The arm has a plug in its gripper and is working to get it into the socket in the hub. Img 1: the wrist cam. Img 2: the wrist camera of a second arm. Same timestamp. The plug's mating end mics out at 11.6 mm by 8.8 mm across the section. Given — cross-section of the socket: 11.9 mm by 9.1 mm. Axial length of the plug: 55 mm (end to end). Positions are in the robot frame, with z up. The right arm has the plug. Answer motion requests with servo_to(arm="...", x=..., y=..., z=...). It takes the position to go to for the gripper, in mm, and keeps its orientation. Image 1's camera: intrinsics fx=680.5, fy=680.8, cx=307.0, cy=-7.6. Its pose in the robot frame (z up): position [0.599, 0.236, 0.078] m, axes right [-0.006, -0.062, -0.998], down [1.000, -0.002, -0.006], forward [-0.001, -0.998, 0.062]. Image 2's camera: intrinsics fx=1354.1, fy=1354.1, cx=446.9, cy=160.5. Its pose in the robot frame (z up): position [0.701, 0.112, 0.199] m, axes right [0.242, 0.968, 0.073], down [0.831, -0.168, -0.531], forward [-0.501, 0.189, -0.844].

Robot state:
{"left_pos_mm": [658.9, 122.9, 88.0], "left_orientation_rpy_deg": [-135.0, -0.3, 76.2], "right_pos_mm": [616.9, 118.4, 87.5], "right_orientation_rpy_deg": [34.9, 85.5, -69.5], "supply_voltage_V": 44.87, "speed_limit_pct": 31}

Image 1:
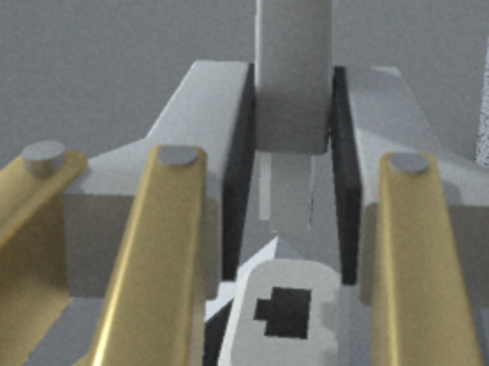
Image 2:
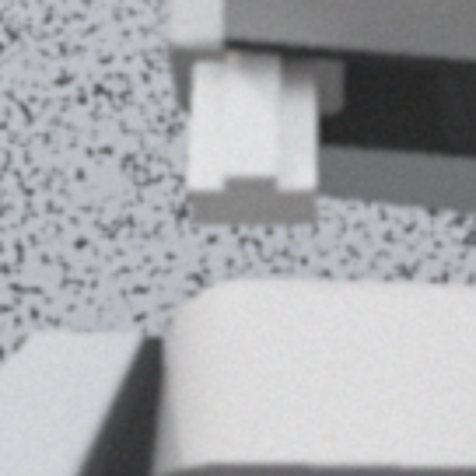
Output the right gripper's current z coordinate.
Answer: 87.5

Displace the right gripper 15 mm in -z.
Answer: servo_to(arm="right", x=616.9, y=118.4, z=72.5)

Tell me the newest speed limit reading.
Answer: 31%

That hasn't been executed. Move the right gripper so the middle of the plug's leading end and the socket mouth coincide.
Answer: servo_to(arm="right", x=630.6, y=125.0, z=87.4)
